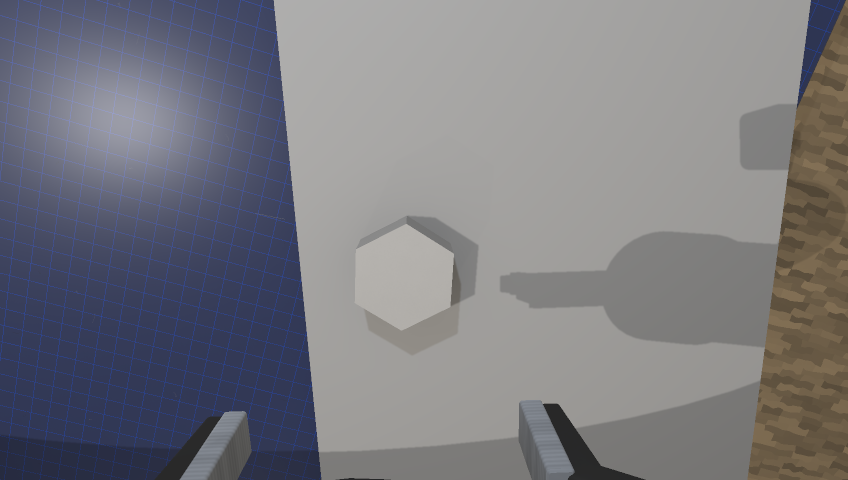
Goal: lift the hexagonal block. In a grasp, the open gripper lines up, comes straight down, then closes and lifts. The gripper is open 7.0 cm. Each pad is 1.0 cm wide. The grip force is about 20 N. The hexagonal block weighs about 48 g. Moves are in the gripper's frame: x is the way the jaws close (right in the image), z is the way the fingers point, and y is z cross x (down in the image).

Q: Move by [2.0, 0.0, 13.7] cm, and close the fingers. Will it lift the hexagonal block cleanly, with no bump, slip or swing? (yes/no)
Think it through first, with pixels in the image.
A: Open fingertips: [370, 273] and [500, 269]
Their height above the table: 1.6 cm
Way in: a finger hits the hexagonal block at [360, 288].
Answer: no

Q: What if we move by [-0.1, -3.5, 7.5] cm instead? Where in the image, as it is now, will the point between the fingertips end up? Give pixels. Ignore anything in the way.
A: [389, 234]

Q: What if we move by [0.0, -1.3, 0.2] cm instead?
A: [382, 376]
